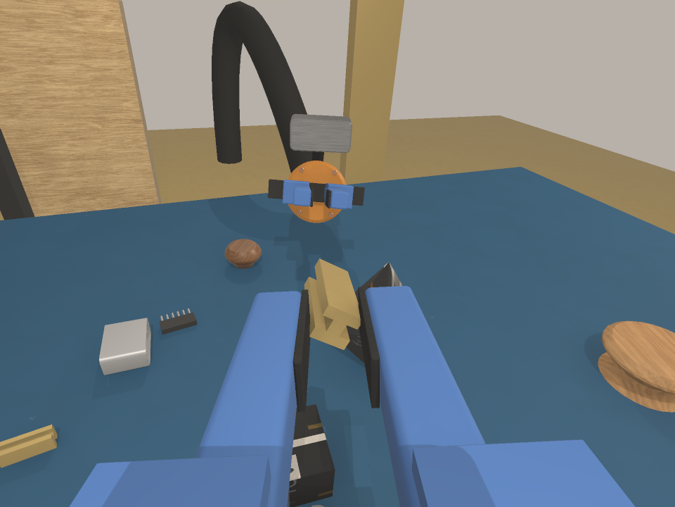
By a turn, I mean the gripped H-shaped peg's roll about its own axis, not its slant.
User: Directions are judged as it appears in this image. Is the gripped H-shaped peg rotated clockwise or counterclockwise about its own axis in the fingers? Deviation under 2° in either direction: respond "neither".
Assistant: clockwise

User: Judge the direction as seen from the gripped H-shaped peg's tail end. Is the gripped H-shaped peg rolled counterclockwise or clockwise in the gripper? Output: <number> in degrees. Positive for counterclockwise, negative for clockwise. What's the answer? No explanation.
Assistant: -32

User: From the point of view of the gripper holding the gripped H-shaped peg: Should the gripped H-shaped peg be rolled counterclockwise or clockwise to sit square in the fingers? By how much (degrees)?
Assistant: 32° counterclockwise
